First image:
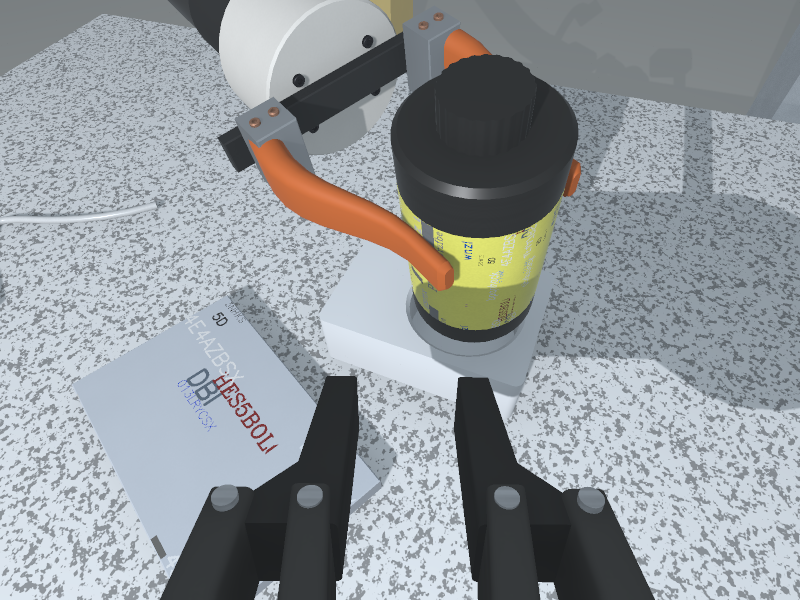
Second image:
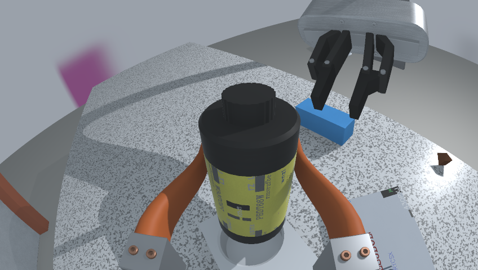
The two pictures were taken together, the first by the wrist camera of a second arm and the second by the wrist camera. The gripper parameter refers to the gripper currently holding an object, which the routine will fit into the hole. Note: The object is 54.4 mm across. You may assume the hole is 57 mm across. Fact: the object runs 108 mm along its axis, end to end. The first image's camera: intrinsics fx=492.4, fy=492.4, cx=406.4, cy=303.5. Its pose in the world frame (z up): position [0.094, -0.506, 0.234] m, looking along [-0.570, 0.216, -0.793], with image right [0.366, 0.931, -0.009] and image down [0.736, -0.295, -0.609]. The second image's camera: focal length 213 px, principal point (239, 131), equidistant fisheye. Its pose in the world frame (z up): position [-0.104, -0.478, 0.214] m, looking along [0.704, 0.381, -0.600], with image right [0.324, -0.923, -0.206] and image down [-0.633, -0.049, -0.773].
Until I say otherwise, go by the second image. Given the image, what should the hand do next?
Tilt the object's top 10° left, pivoting on its leading end. Shift the object 7.6 mm left and 5.3 mm towards the camera. Then guide it straight in.
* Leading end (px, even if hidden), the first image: (472, 290)
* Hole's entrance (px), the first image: (465, 305)
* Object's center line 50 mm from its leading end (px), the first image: (476, 222)
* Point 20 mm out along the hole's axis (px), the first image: (469, 279)
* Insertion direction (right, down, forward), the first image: [0.01, 0.61, 0.79]
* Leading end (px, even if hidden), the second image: (251, 216)
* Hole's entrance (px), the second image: (250, 235)
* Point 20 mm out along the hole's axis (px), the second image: (245, 226)
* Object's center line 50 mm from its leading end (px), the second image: (250, 174)
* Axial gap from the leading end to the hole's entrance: 23.4 mm
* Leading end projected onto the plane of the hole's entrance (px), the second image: (256, 227)
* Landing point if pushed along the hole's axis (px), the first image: (467, 320)
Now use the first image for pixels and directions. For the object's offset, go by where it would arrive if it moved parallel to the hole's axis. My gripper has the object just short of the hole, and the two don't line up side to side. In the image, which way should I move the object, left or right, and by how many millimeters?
Left, 2.1 mm
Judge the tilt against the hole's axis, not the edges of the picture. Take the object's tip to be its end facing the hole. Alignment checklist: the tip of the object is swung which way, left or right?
right
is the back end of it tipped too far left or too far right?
left
